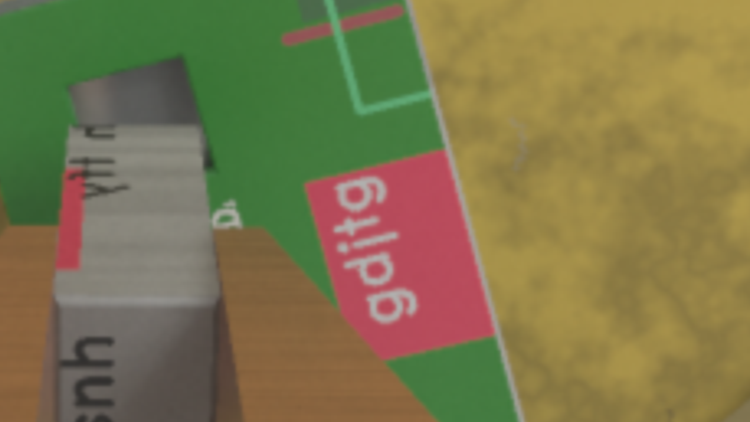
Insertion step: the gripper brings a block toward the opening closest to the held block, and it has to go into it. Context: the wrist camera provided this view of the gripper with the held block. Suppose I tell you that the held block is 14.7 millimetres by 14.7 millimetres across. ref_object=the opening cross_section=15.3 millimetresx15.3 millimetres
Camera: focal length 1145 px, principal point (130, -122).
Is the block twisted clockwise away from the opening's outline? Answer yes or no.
Yes

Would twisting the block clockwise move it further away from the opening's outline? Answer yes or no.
Yes

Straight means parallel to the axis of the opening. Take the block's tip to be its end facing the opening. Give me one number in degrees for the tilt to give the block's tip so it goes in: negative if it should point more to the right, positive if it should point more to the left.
-6°

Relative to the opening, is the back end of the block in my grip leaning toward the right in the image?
Yes

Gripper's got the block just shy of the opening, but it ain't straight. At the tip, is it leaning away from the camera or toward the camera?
Toward

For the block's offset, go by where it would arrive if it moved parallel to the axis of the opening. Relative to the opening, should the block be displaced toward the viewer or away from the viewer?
Toward the viewer
